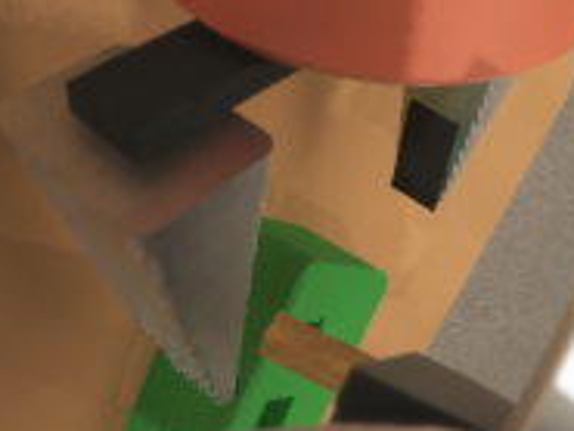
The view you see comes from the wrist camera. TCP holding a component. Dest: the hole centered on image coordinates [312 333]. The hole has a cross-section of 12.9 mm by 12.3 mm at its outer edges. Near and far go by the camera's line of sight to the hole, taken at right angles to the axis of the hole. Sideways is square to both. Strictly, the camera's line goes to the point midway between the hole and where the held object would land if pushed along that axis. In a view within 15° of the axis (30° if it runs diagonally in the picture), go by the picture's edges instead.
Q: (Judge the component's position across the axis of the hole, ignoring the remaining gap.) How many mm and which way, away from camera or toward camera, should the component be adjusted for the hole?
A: 28 mm away from the camera.
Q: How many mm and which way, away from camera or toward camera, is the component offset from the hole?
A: 28 mm toward the camera.
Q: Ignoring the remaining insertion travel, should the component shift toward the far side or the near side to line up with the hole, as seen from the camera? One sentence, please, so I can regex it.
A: It should shift toward the far side.
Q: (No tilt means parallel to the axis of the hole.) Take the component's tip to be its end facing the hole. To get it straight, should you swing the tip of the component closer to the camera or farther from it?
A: farther
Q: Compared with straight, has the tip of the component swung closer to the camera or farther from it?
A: closer
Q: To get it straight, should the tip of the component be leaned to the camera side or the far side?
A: Lean it 18° to the far side.
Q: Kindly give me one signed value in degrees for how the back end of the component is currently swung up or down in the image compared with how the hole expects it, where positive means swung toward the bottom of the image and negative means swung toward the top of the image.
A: -7°
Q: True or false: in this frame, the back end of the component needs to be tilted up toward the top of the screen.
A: False
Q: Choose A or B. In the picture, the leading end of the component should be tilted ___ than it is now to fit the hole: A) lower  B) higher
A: B
